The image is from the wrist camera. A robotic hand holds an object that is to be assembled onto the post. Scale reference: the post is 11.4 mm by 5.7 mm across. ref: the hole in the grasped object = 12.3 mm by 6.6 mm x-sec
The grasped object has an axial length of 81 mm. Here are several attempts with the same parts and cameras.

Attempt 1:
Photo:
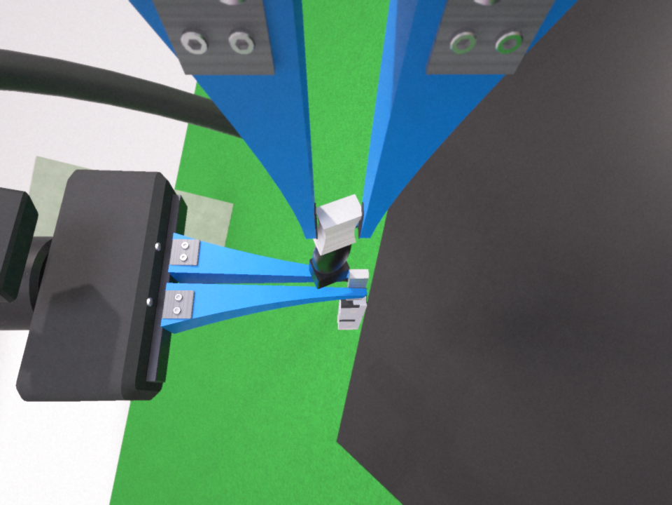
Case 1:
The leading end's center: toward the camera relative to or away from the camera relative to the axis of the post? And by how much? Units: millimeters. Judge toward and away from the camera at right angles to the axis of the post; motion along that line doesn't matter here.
toward, 3.0 mm
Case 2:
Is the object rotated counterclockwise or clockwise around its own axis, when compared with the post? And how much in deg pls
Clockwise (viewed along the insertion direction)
counterclockwise, 23°
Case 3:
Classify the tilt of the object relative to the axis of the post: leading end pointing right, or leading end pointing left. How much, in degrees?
left, 4°

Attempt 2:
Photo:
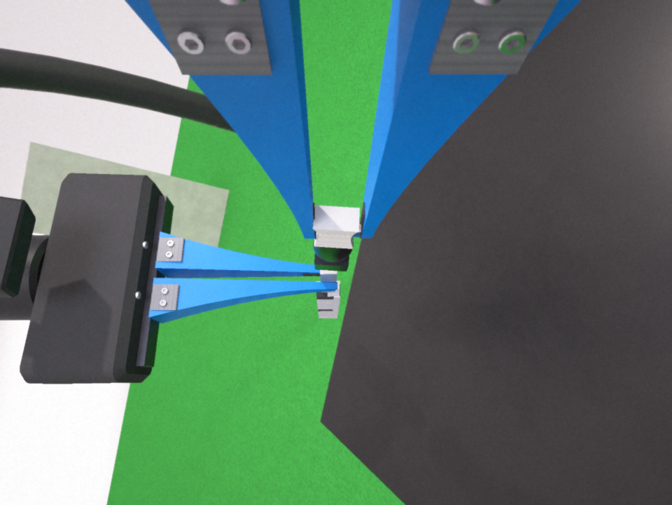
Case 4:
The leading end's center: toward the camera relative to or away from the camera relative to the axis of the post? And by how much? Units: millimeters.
toward, 1.1 mm
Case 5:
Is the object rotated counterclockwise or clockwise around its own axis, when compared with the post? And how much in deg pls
clockwise, 4°
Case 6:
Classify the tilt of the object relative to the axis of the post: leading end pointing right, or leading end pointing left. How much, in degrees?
left, 1°

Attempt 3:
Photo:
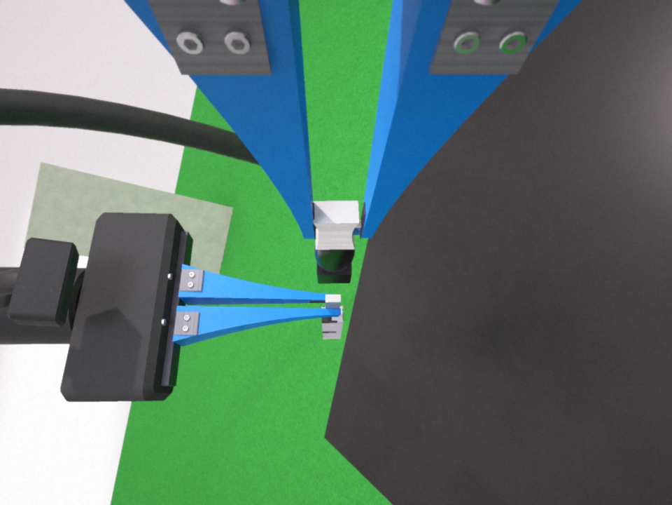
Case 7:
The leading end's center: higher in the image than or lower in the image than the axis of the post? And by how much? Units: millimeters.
0.0 mm
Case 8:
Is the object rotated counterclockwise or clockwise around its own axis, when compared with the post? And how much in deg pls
0°
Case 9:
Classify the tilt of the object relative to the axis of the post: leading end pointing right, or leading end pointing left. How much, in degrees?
0°

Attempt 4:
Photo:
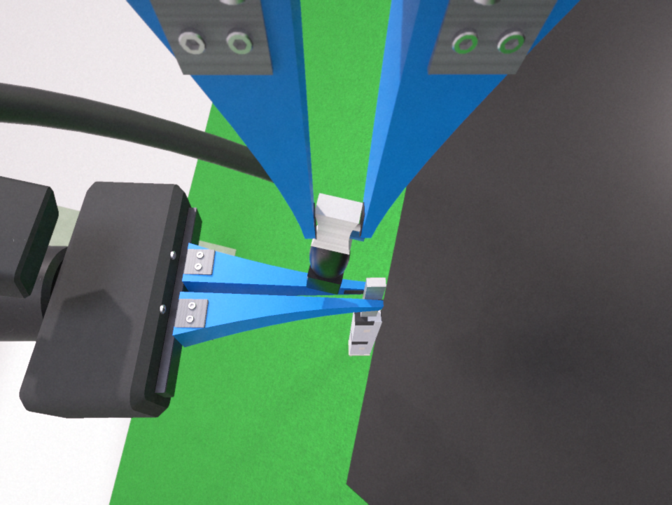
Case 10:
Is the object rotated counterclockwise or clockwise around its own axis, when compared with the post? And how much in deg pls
clockwise, 13°
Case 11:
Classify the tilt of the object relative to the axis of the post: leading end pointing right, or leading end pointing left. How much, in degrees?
left, 5°

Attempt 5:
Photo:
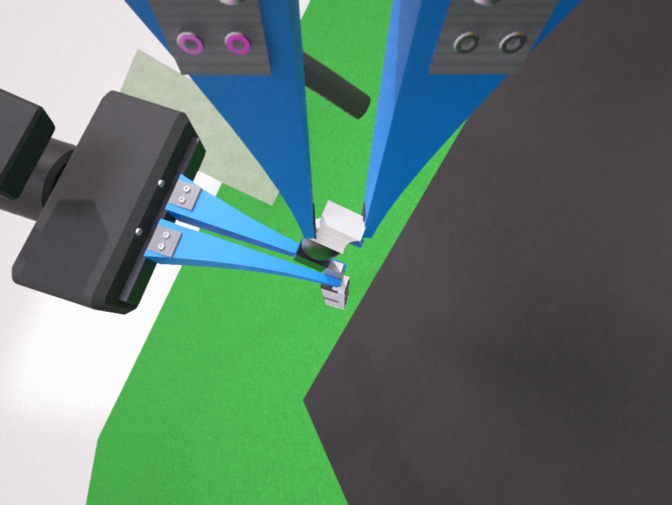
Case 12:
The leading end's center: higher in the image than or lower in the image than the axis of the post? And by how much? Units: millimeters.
higher, 4.5 mm
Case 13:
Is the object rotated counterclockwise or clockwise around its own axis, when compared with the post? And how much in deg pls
clockwise, 4°
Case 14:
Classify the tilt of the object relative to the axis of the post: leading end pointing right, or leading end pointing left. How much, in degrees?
left, 14°

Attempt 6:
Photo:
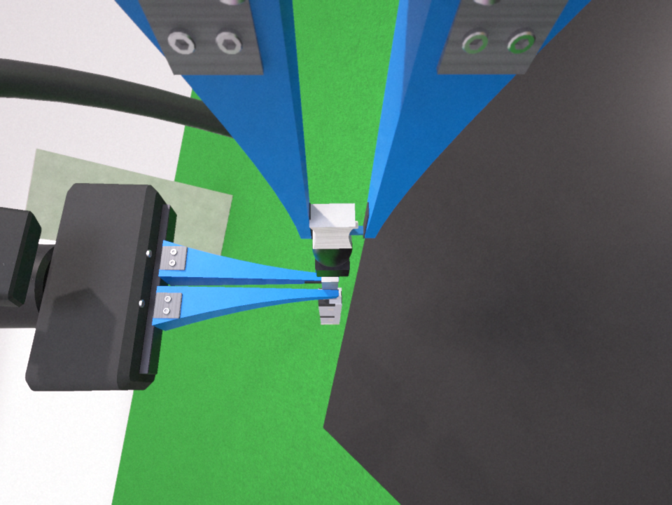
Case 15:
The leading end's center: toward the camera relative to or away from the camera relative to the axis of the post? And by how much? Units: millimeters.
toward, 1.0 mm
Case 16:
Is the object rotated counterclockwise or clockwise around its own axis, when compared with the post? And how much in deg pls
0°
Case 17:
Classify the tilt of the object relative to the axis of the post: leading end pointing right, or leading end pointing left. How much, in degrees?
0°

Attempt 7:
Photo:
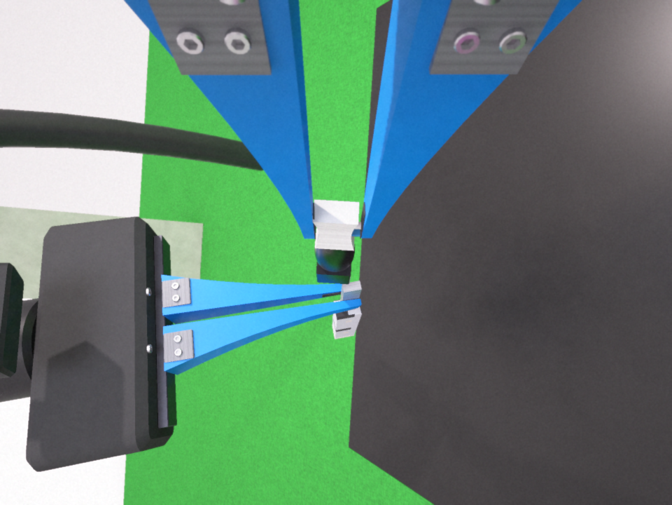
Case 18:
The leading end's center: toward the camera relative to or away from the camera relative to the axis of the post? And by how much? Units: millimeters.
away, 4.1 mm
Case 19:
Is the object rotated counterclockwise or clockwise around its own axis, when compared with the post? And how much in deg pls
clockwise, 14°
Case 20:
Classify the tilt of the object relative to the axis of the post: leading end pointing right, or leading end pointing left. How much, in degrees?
0°

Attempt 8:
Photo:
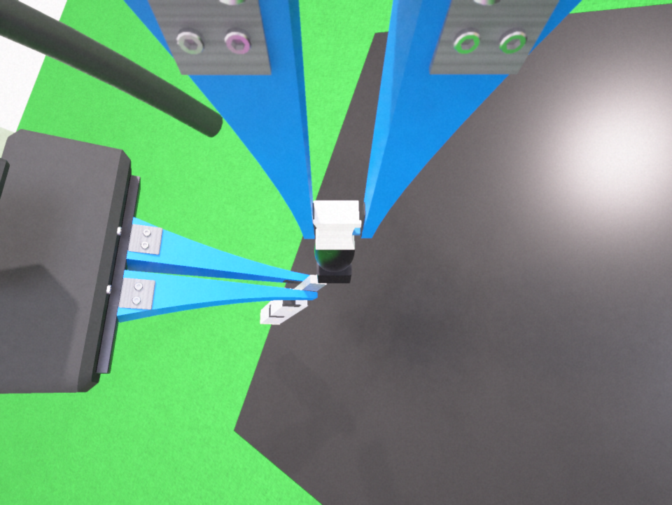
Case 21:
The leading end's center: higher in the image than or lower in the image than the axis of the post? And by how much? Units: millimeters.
lower, 3.4 mm
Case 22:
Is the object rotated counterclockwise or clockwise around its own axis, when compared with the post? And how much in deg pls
clockwise, 1°
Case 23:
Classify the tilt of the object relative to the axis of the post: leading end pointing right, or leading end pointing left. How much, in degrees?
right, 20°
